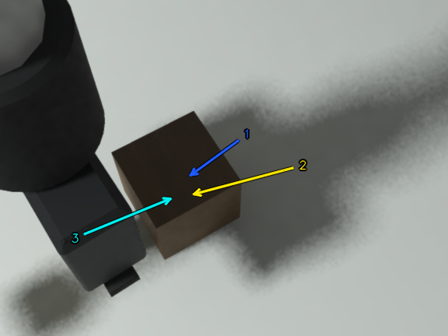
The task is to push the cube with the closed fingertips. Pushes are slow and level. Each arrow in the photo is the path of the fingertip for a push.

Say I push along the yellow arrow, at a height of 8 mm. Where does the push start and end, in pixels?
From (292, 167) to (194, 194)

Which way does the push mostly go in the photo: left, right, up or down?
left

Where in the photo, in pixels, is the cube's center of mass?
(179, 186)

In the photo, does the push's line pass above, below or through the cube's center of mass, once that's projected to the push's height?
Through it

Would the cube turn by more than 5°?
No.
